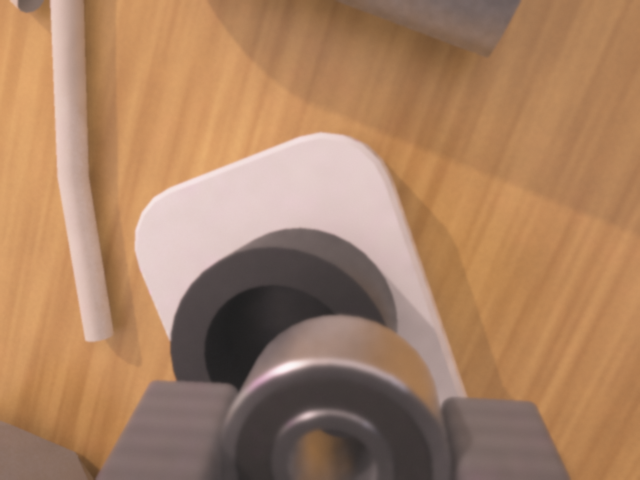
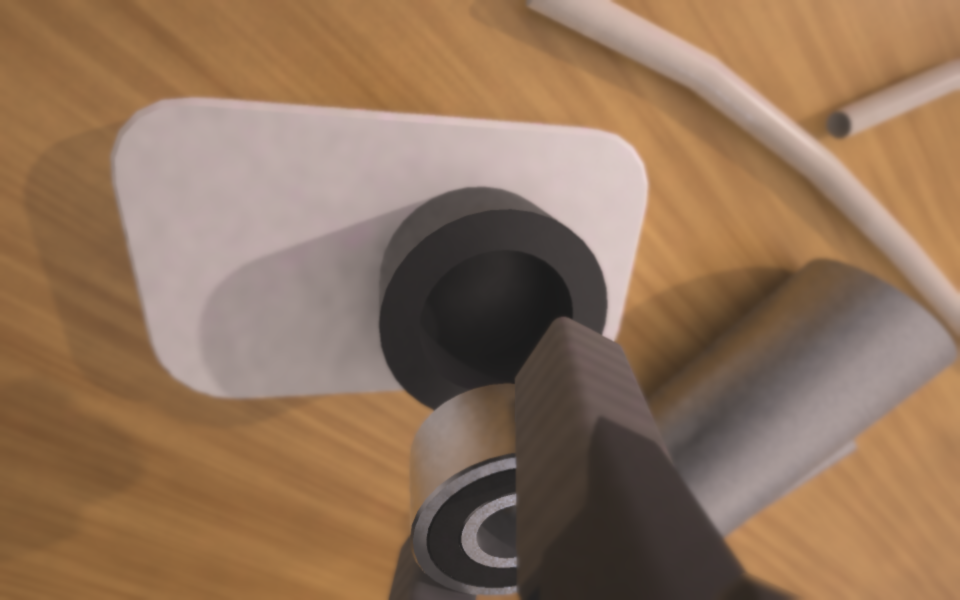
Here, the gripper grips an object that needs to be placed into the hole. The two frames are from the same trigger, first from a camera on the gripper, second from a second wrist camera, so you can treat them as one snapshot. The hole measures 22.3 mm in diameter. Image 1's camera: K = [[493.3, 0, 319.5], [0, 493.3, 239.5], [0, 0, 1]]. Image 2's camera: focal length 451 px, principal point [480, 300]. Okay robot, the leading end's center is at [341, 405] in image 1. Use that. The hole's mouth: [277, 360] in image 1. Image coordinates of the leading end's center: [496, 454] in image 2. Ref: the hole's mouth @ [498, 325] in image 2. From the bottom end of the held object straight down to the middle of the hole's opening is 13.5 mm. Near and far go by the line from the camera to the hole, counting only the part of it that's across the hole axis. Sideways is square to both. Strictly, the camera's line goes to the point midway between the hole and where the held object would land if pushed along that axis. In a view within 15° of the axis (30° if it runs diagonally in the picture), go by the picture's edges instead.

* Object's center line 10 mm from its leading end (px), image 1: [332, 463]
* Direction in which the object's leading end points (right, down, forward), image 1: [0.12, -0.21, 0.97]
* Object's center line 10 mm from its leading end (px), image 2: [514, 526]
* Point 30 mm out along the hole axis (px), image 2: [584, 491]
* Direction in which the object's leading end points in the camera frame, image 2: [-0.15, -0.44, 0.89]
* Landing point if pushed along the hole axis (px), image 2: [476, 390]
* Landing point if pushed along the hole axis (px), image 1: [354, 356]
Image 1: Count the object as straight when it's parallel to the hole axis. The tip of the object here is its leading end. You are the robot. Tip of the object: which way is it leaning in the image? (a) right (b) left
b
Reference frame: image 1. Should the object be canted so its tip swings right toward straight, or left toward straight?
Right
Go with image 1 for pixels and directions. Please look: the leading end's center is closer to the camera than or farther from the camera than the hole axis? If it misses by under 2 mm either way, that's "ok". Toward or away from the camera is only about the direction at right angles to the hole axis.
Closer
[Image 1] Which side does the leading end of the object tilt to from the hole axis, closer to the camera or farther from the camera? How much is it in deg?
Closer, 0.3 degrees
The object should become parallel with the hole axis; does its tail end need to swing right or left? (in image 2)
Right
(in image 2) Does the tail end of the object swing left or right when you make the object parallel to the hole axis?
Right
